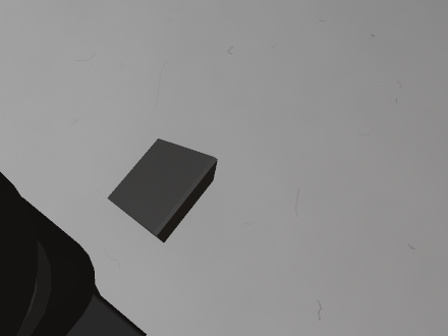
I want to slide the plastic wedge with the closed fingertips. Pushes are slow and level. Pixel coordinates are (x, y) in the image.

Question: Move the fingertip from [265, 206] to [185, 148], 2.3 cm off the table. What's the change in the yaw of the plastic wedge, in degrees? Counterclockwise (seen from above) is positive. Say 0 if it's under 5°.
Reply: 48
